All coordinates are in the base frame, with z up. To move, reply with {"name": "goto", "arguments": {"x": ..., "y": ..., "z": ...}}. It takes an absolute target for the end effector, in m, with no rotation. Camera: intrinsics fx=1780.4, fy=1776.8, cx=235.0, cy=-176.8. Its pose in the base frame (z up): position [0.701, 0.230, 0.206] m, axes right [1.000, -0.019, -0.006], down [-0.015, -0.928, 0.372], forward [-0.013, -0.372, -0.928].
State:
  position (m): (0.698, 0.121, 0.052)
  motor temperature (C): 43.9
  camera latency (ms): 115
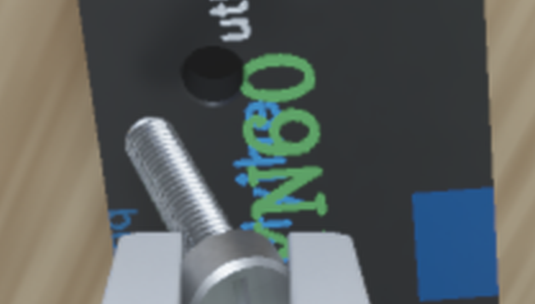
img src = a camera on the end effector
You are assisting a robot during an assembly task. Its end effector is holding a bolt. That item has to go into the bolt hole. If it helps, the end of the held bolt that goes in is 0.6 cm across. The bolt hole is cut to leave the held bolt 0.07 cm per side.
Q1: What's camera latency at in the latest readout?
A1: 115 ms

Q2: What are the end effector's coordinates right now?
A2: (0.698, 0.121, 0.052)

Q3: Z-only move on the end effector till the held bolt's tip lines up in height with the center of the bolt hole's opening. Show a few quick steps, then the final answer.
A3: Now at (0.698, 0.121, 0.052)
Move by (0.000, 0.000, -0.008)
x: 0.698 + 0.000 = 0.698
y: 0.121 + 0.000 = 0.121
z: 0.052 - 0.008 = 0.044
Answer: {"name": "goto", "arguments": {"x": 0.698, "y": 0.121, "z": 0.044}}
